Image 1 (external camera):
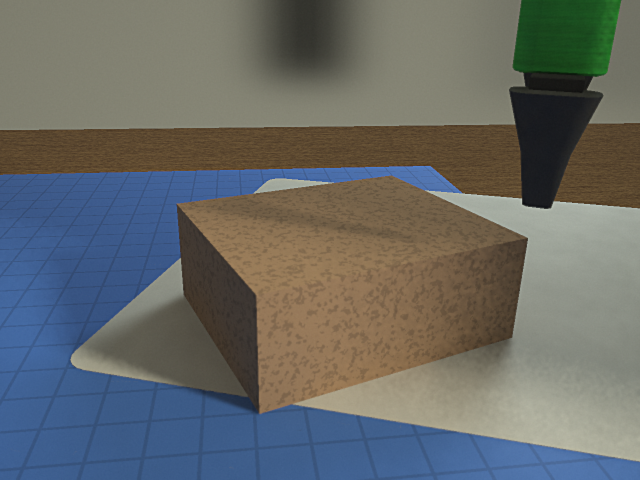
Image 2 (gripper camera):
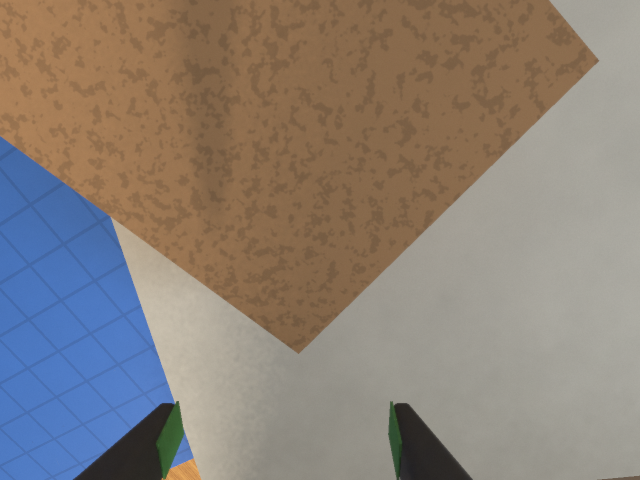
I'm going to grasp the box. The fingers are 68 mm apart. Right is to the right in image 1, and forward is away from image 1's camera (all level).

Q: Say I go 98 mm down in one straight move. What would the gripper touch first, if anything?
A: The box
